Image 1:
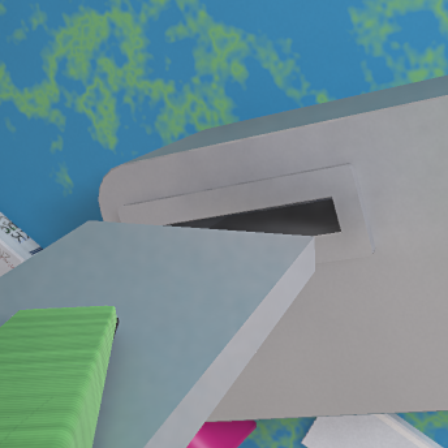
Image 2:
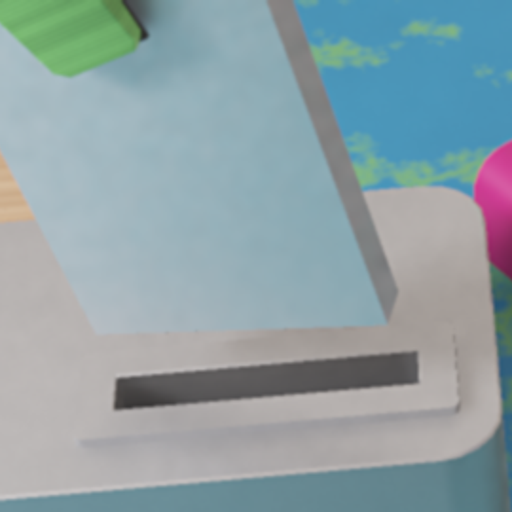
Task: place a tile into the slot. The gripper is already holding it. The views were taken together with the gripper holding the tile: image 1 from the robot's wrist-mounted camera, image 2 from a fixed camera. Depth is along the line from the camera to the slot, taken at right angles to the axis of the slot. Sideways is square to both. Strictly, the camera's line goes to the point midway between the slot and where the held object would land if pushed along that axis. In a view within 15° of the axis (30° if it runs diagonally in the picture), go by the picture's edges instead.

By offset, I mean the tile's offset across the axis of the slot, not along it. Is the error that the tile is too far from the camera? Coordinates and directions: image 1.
No
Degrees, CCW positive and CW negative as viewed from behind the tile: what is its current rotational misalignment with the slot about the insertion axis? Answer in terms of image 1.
-15°
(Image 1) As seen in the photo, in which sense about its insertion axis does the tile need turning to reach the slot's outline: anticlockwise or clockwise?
anticlockwise
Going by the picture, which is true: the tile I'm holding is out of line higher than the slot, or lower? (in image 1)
higher
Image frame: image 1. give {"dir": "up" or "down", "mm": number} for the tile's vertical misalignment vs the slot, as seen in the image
{"dir": "up", "mm": 1.5}
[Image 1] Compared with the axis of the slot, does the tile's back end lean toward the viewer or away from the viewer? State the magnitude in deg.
9° toward
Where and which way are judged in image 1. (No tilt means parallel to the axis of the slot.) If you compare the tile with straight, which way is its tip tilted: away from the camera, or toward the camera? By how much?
Away from the camera, 9 degrees
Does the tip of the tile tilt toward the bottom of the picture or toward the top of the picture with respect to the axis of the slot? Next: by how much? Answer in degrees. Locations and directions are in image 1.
5° up
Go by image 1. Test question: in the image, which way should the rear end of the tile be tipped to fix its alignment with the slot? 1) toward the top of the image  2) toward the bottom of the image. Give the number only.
1
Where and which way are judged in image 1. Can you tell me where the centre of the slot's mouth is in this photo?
[237, 230]
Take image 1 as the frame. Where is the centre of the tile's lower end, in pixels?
[200, 244]
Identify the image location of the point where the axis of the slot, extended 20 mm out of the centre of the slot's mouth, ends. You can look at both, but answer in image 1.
[185, 263]
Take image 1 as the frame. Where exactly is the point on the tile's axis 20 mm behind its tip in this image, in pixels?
[157, 282]
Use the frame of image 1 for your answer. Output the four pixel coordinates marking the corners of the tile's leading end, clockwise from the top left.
[89, 220], [314, 236], [315, 270], [93, 253]
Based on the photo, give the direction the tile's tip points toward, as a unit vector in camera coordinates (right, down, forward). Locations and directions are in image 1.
[0.24, -0.38, 0.89]
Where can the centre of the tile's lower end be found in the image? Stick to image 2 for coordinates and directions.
[245, 314]
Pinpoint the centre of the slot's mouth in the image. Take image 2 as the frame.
[266, 379]
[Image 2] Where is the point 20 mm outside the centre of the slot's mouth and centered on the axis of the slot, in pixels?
[245, 279]
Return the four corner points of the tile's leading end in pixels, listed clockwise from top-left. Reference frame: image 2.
[111, 303], [399, 292], [388, 326], [96, 335]
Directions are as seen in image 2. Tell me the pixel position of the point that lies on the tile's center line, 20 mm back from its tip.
[197, 206]
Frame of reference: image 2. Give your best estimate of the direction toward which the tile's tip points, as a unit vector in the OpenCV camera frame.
[0.22, 0.66, 0.72]
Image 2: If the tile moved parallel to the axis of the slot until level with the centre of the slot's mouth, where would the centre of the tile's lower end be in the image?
[261, 388]
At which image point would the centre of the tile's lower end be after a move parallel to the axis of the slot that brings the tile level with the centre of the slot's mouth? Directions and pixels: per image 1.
[238, 221]
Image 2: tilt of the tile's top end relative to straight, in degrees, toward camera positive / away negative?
-3°
